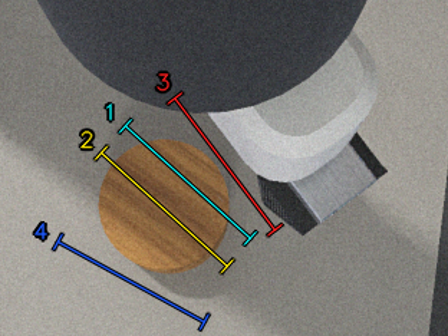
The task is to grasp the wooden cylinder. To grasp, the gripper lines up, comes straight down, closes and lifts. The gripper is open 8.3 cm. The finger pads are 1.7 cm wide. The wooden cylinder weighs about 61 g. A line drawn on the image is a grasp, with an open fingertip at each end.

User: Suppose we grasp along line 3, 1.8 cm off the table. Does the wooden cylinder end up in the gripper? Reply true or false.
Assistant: false
